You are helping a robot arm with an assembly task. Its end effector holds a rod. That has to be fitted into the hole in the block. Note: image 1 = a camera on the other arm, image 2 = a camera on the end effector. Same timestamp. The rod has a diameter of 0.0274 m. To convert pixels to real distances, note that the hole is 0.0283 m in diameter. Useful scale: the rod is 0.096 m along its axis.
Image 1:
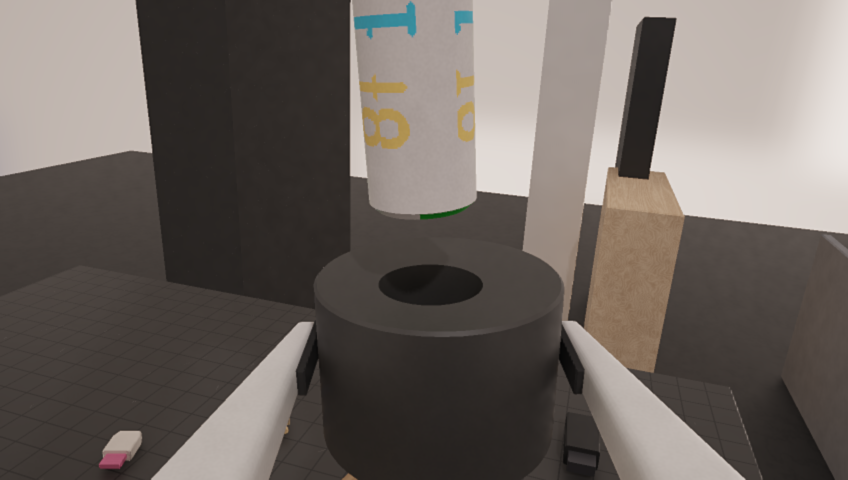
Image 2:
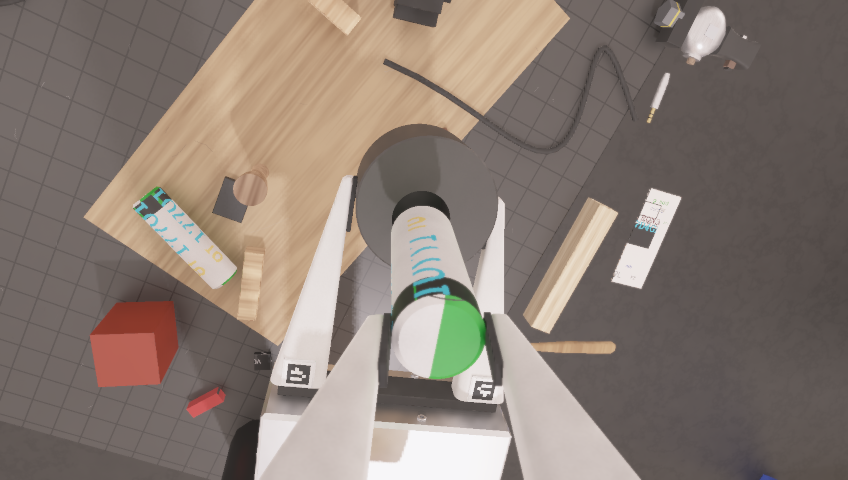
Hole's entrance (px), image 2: (421, 219)
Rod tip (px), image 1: (423, 205)
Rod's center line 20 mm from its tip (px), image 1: (419, 127)

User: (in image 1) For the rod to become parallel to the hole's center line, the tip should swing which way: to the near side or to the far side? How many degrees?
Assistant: 1.3° to the near side

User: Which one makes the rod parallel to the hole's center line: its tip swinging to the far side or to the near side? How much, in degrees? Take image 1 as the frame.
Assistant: 1.3° to the near side
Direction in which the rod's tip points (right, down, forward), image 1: [0.05, 0.94, 0.34]
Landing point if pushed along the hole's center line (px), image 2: (417, 220)
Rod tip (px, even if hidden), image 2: (421, 234)
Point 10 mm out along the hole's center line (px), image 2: (423, 225)
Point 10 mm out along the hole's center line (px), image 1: (430, 248)

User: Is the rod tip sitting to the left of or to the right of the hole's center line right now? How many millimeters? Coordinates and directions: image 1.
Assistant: 1.9 mm left
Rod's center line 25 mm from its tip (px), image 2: (425, 254)

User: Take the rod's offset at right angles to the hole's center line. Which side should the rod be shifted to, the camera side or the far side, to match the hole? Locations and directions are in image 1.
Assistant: The far side, 0.8 mm.

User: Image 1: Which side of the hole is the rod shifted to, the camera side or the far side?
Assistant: The camera side, 0.8 mm.
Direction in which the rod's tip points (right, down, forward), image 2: [-0.06, -0.33, 0.94]
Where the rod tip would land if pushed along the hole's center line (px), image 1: (423, 284)

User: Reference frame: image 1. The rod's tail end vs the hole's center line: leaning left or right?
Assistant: Left

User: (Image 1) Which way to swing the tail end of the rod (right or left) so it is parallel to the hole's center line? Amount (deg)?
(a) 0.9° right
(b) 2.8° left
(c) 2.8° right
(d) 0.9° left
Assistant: c
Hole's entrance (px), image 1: (430, 283)
